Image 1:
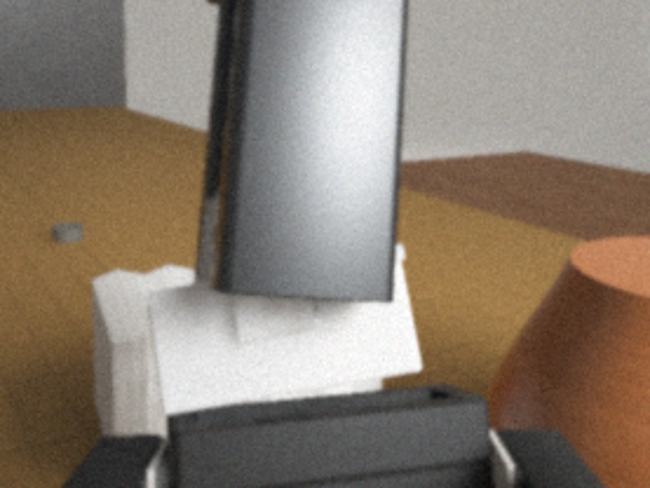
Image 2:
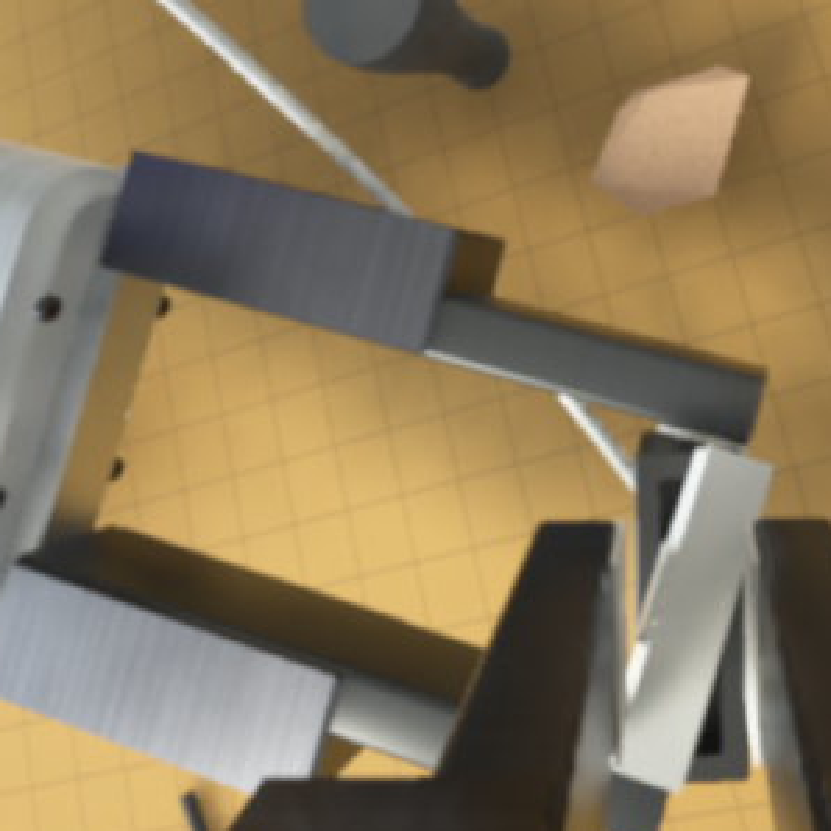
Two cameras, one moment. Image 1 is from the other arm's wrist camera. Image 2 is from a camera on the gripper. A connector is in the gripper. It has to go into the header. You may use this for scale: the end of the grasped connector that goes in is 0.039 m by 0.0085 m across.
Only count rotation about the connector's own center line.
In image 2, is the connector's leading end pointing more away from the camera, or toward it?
Away
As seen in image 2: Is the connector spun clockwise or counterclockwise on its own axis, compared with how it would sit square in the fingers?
Clockwise
